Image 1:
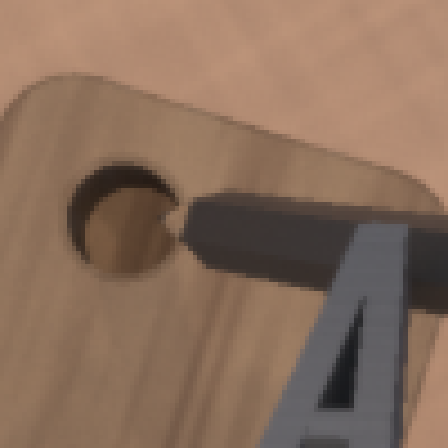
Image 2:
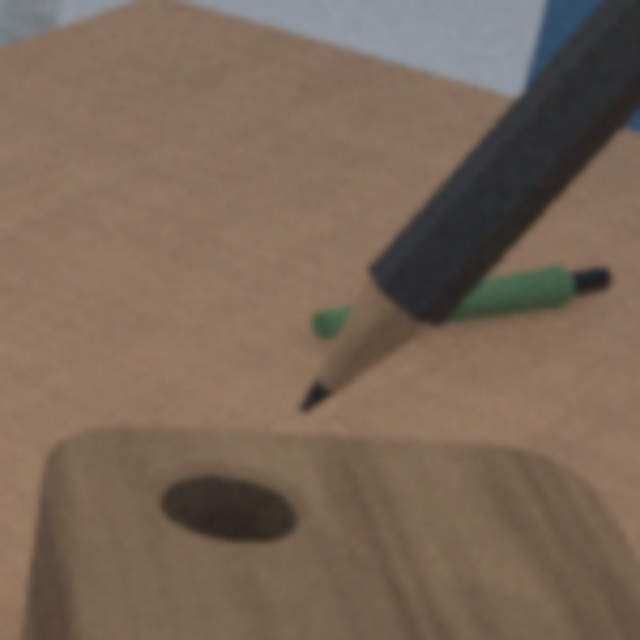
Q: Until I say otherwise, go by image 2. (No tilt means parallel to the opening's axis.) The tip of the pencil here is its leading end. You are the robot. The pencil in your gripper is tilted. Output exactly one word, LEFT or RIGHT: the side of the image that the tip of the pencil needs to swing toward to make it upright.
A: RIGHT
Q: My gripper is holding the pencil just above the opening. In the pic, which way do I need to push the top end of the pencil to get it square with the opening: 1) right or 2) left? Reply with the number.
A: 2
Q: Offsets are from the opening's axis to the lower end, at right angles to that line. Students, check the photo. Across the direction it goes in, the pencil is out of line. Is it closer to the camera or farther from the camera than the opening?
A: Farther
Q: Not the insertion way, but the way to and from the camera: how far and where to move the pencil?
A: 2.1 mm closer to the camera
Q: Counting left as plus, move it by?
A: 5.9 mm
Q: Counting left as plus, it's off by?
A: -5.9 mm
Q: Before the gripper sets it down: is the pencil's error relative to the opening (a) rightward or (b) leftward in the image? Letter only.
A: a
